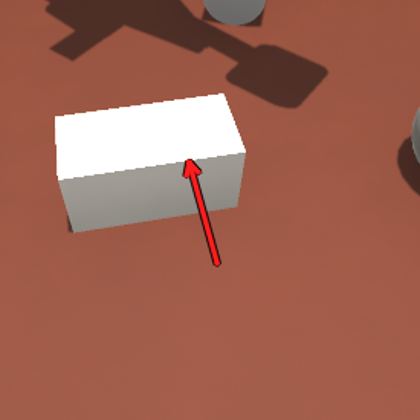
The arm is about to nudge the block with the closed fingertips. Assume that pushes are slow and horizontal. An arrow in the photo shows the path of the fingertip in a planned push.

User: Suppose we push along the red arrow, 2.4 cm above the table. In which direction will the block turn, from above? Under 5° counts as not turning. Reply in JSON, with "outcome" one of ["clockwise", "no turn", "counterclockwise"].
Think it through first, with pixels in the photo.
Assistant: The push goes from [217, 263] to [189, 162].
In the photo, it goes mostly up.
The center of mass is at [148, 163]. Projected to the push's height, it's at [148, 156].
The push's line passes right of the center of mass.
Pushing up, right of the center of mass, turns it counterclockwise.
Answer: {"outcome": "counterclockwise"}
